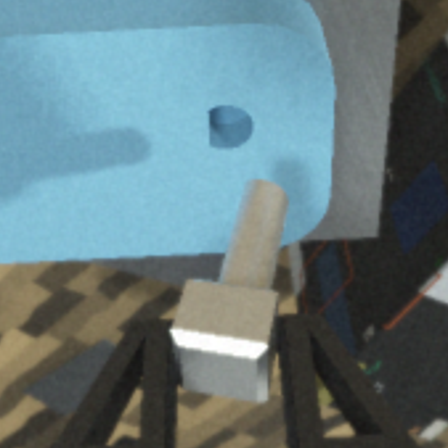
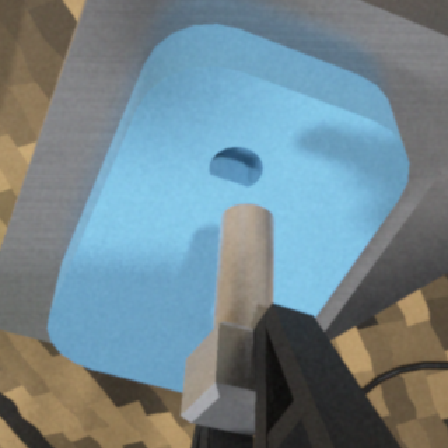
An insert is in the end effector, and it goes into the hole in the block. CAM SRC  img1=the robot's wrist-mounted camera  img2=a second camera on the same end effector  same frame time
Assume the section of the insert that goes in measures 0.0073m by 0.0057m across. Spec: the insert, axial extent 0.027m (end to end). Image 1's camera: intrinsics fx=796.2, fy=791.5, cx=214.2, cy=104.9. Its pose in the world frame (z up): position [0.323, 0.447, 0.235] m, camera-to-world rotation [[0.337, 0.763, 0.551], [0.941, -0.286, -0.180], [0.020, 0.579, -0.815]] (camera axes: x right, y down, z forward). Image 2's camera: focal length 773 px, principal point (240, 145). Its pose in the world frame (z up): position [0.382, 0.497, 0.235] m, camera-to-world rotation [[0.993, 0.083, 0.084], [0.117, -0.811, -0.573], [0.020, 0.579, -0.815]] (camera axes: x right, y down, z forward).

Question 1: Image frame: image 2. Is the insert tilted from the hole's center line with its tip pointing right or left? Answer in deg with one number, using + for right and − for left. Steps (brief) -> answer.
Tip at (247, 217)
20 mm back along its center line: (241, 356)
If it were straight, that would be at (252, 333)
The difference has a component of 11.6 px left
At about 8.69 px/mm, that's 11.6 / 8.69 = 1.3 mm
Its rear end leans asin(1.3 / 20) = 4° that way, so its tip points right
=> 4

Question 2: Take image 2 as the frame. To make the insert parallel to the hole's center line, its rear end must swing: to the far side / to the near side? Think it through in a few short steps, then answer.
Tip at (247, 217)
20 mm back along its center line: (241, 356)
If it were straight, that would be at (252, 333)
The difference has a component of 26.5 px to the far side
At about 5.78 px/mm, that's 26.5 / 5.78 = 4.6 mm
Its rear end leans asin(4.6 / 20) = 13° that way, so its tip points to the near side
=> Near side

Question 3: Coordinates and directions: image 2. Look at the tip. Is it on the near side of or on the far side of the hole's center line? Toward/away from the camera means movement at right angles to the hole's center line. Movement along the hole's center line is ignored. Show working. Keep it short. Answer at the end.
Image 2: tip at (247, 217), hole at (236, 168)
Image 1: tip at (262, 197), hole at (225, 127)
Let g be the gap along the axis, d the offset away from image 2's camera, and s the offset to the right in image 2
s ≈ 1.5 mm
In image 2 it looks 6.6 mm out along the axis: 0.6 g + 0.8 d - 0.01 s = 6.6
In image 1 it looks 4.3 mm across the axis (right is positive): -0.91 d + 0.42 s = 4.3
Solving: g = 16.4 mm, d = -4.0 mm
=> Near side

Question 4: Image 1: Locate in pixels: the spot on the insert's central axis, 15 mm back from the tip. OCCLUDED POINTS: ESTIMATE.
(240, 284)

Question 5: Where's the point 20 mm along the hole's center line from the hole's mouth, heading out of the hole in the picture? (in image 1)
(230, 220)

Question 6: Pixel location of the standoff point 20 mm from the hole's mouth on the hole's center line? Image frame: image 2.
(238, 259)

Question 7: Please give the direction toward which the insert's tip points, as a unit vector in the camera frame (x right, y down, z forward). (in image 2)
[0.04, -0.75, 0.66]

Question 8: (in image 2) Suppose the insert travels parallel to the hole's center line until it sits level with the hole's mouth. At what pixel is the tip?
(244, 147)

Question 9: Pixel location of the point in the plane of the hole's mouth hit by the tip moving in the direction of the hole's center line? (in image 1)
(254, 124)

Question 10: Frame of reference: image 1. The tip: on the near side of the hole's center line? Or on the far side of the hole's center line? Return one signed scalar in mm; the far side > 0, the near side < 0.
-0.3

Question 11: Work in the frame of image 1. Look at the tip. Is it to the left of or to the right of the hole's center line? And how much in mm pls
4.3 mm right

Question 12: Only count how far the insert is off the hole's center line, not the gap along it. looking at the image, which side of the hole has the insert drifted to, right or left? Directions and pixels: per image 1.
right

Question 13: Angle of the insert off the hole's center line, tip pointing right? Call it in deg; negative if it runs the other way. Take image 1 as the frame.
14
